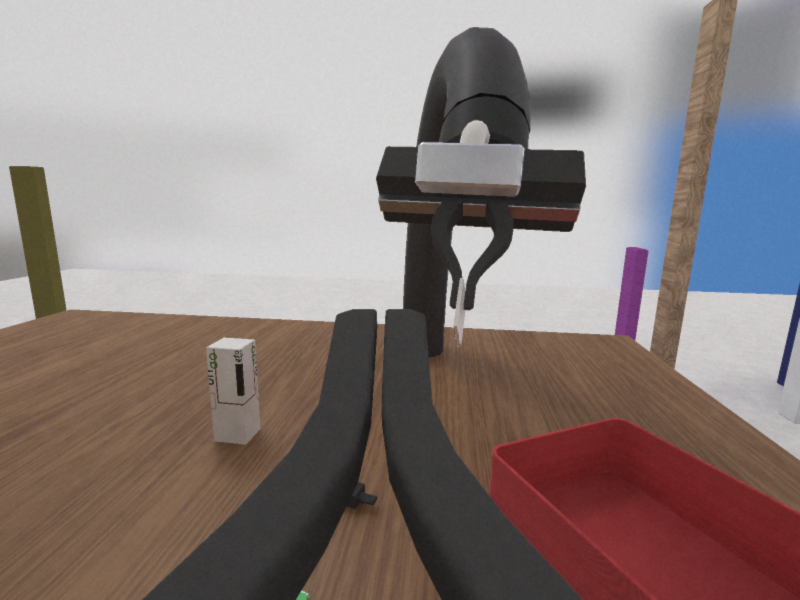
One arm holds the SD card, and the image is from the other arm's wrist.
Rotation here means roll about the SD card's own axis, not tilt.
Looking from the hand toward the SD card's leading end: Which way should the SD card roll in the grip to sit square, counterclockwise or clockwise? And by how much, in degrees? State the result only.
5° counterclockwise

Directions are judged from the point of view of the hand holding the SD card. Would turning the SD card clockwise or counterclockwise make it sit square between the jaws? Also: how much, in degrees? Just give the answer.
5° counterclockwise
